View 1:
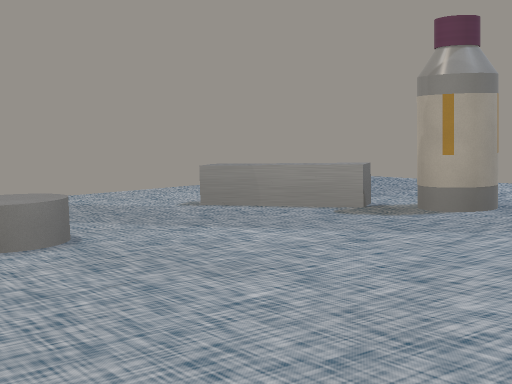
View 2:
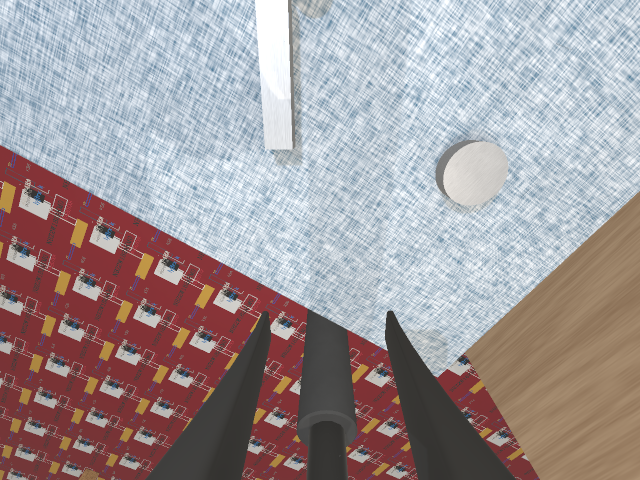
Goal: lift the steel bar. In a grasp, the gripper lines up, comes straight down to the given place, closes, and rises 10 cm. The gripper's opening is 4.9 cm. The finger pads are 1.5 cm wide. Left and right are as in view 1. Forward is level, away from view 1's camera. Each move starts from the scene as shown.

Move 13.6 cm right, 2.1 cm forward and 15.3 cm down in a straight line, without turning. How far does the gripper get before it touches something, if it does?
All the way

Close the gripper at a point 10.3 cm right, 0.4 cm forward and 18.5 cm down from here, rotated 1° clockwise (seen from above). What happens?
It's held firmly, and lifts cleanly.

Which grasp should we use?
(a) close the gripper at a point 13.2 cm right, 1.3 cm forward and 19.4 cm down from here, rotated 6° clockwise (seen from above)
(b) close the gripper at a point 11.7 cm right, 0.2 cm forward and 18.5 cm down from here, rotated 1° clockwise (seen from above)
(b)

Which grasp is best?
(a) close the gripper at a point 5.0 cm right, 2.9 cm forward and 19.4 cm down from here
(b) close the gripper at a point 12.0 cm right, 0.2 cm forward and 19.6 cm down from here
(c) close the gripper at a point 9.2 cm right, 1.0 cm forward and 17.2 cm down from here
(b)

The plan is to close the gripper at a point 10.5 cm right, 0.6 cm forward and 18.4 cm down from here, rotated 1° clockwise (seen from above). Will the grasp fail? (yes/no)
no

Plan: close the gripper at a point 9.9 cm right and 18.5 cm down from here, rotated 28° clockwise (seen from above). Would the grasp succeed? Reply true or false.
false
